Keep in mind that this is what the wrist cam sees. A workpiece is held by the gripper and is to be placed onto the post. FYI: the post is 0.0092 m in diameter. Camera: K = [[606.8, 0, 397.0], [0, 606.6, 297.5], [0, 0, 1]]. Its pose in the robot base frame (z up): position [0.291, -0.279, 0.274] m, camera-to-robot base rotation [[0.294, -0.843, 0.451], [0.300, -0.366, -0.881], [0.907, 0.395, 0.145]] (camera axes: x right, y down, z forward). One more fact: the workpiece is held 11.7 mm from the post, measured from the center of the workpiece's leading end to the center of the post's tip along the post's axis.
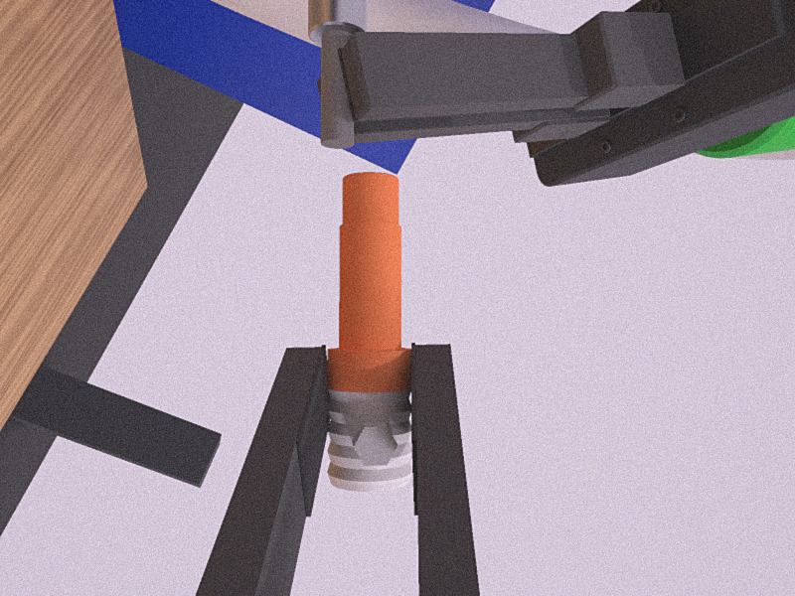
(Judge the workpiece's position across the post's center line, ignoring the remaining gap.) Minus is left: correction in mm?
-9 mm
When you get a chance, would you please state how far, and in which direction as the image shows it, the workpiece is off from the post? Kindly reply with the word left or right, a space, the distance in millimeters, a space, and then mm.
right 9 mm
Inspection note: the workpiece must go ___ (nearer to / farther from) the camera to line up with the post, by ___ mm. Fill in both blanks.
Farther from, 9 mm
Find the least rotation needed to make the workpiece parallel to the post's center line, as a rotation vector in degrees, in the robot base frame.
[0, 0, 0]
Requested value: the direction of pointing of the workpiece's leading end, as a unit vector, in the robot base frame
[0.86, 0.34, -0.39]
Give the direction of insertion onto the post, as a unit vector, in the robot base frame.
[0.86, 0.34, -0.39]
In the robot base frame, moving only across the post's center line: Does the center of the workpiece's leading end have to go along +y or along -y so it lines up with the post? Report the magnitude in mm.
-y, 10 mm
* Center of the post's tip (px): (337, 144)
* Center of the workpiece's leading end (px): (370, 178)
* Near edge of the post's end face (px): (336, 139)
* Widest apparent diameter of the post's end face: 33 px
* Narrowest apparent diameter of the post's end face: 9 px
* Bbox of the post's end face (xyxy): [320, 139, 353, 148]
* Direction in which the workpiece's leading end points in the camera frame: [0.00, -1.00, 0.04]
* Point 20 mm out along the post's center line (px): (336, 214)
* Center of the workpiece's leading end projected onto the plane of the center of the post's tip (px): (370, 135)
